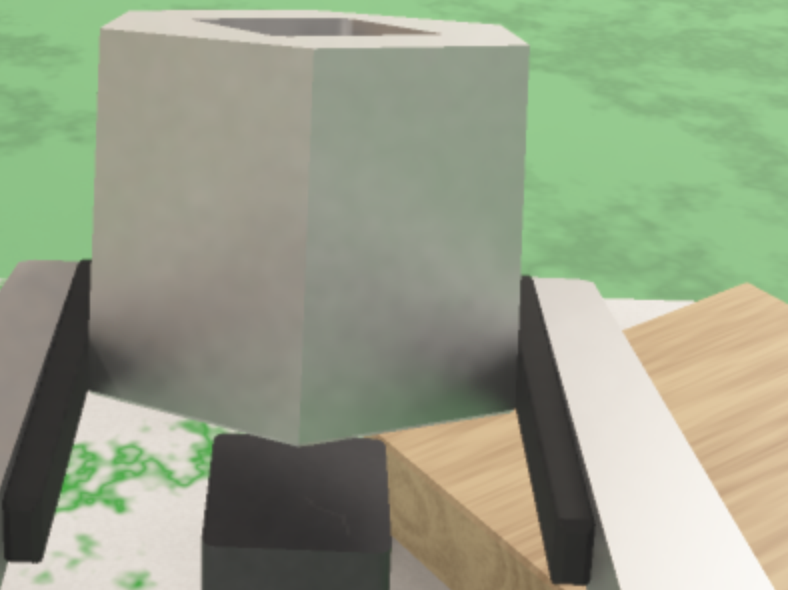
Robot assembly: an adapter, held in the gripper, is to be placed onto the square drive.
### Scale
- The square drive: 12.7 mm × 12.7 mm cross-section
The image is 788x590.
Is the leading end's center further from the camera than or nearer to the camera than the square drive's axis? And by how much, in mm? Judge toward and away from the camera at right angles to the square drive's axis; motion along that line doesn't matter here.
0.0 mm

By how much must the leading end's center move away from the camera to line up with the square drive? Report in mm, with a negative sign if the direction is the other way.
0.0

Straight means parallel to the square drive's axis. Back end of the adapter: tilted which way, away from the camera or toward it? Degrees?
Away from the camera, 14.9°

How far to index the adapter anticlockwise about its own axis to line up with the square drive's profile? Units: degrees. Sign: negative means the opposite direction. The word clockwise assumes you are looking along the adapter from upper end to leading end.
-29.9

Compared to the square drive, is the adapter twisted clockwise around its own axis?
no

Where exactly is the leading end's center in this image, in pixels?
(301, 367)

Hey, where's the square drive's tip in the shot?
(298, 489)

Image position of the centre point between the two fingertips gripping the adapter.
(304, 290)

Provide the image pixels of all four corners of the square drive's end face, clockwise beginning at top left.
(213, 432), (385, 439), (392, 553), (200, 546)

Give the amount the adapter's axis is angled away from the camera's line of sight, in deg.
73.0 degrees

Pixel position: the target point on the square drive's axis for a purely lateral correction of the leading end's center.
(301, 367)

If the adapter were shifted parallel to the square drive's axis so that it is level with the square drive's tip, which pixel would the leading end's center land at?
(297, 489)
